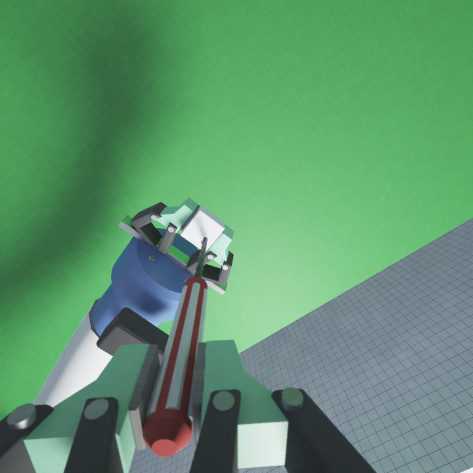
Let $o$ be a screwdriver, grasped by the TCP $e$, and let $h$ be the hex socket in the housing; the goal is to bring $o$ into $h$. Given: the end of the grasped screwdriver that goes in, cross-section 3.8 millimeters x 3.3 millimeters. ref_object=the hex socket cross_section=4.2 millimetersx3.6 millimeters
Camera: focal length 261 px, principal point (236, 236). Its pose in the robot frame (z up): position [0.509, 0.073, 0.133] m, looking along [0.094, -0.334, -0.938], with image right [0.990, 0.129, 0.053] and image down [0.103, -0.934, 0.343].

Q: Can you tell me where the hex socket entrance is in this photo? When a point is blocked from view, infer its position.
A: (203, 242)
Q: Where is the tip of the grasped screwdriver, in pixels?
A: (205, 239)
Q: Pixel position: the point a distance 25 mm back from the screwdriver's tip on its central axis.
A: (202, 251)
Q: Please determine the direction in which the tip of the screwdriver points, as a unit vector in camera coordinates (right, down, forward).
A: [-0.05, -0.31, 0.95]
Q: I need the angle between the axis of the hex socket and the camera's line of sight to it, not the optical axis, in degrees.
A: 22
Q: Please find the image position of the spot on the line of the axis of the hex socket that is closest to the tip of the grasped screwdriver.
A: (203, 242)
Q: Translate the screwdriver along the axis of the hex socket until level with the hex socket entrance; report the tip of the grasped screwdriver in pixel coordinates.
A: (205, 239)
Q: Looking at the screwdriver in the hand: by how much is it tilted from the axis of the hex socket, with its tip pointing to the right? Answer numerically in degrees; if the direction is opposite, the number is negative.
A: 1
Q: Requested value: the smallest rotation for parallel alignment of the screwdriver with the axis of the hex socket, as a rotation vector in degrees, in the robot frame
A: [2, 0, 0]
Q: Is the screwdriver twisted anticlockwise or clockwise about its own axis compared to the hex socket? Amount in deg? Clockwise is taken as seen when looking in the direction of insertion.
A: Can't tell exactly from this view: somewhere between 5° clockwise and 44° anticlockwise. A closer look or another angle would help.
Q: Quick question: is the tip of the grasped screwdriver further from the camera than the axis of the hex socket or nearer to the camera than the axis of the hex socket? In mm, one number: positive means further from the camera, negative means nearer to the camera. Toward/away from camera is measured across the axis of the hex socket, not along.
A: -3
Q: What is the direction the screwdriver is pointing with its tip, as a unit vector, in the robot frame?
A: [0.01, -0.03, -1.00]
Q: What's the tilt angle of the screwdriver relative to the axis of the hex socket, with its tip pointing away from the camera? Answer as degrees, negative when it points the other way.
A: 2
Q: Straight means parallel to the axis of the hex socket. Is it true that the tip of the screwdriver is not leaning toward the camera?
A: Yes
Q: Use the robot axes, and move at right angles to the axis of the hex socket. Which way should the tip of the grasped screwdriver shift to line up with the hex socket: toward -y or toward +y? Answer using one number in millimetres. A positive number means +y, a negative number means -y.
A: -3
